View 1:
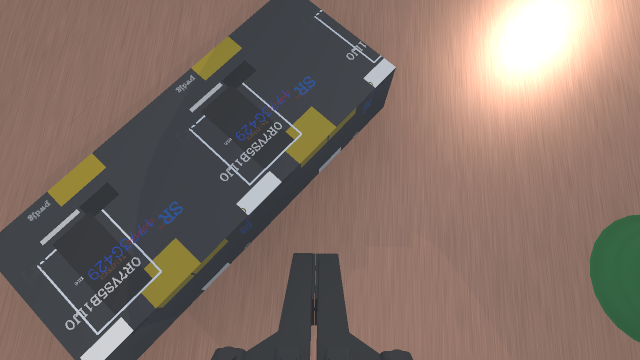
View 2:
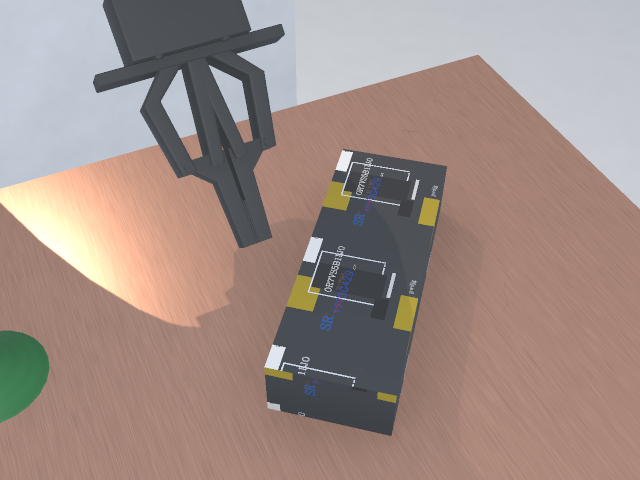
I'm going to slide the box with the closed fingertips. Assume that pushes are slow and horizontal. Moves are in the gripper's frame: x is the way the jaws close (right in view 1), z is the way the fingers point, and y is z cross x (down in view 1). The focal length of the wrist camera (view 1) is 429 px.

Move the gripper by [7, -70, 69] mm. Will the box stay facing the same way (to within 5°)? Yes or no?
No

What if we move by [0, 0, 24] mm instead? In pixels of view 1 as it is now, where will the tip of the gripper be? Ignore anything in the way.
[316, 228]

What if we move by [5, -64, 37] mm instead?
[332, 55]
